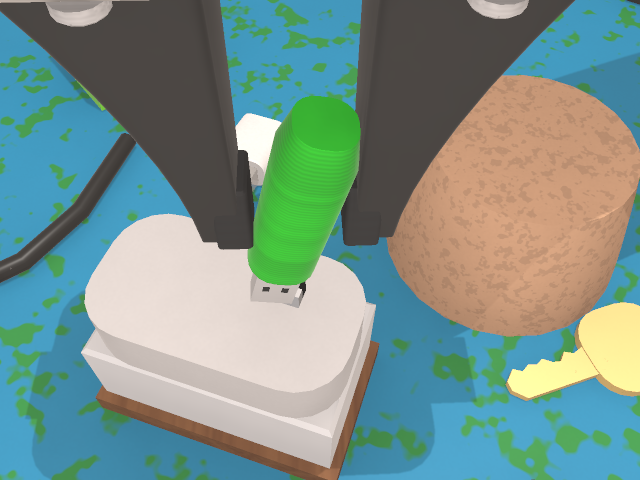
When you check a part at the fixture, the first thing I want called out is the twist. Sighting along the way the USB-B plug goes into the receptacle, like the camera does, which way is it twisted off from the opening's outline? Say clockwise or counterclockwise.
counterclockwise

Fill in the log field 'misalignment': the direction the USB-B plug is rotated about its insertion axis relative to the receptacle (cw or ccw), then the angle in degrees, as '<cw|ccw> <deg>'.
ccw 21

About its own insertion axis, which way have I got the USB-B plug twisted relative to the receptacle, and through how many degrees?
Counterclockwise, through 21 degrees.

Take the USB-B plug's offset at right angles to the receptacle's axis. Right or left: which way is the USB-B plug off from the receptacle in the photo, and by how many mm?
Left, 3 mm

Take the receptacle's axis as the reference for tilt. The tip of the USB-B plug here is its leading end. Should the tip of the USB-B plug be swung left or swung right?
It should be swung right.

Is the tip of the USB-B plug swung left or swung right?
It's swung left.

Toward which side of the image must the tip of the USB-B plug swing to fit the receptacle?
Right

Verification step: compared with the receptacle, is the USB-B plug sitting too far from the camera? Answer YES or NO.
NO

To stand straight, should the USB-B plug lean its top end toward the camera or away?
away
